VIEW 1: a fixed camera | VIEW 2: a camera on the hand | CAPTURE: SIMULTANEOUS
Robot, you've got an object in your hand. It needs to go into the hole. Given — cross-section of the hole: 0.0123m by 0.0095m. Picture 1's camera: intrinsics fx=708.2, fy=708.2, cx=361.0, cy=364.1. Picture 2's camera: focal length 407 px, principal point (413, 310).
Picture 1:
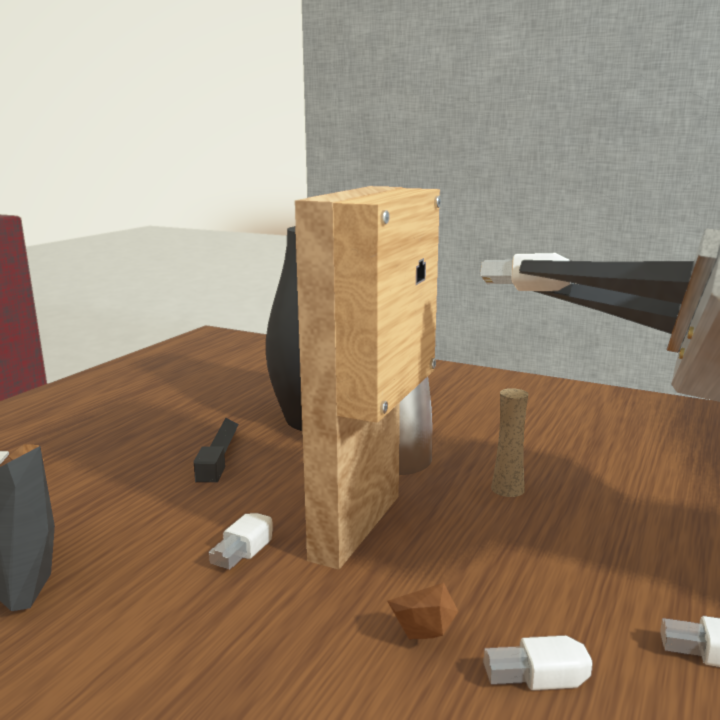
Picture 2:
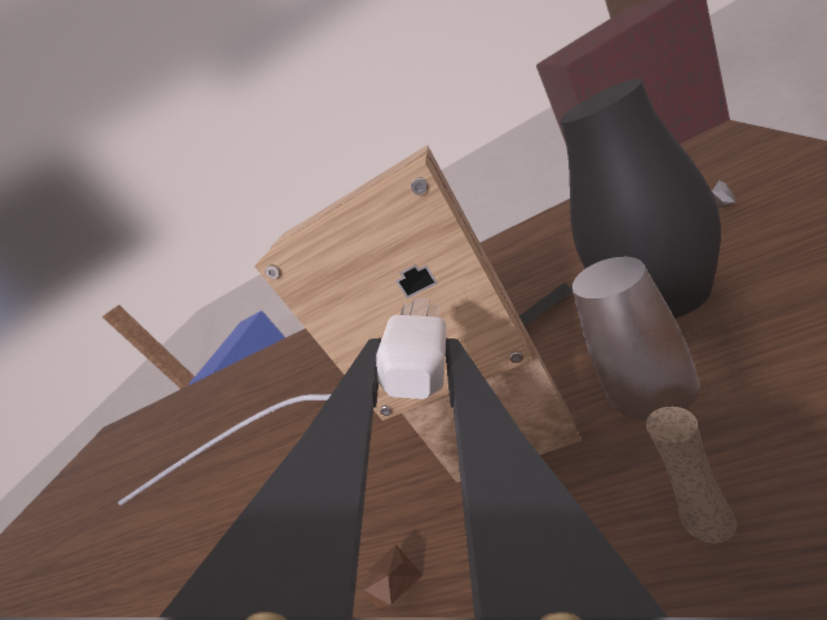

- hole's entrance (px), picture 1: (420, 273)
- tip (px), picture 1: (483, 273)
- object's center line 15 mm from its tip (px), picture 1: (515, 272)
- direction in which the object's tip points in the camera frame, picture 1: [-0.90, -0.04, 0.43]
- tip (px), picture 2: (421, 312)
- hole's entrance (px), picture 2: (416, 282)
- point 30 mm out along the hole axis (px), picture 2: (412, 322)
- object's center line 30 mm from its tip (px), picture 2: (411, 363)
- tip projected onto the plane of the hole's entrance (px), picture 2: (423, 274)
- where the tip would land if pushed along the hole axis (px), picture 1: (423, 268)
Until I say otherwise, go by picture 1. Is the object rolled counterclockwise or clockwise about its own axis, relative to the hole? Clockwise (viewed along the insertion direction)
clockwise
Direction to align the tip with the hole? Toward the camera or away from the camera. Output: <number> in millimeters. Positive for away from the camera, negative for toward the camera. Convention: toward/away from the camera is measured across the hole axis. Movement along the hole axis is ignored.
-3.7
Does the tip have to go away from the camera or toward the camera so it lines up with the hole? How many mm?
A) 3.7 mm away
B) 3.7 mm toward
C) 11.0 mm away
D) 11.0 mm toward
B
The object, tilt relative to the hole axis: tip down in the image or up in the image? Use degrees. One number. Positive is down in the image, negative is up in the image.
5
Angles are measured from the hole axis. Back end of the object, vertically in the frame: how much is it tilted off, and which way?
5°, up
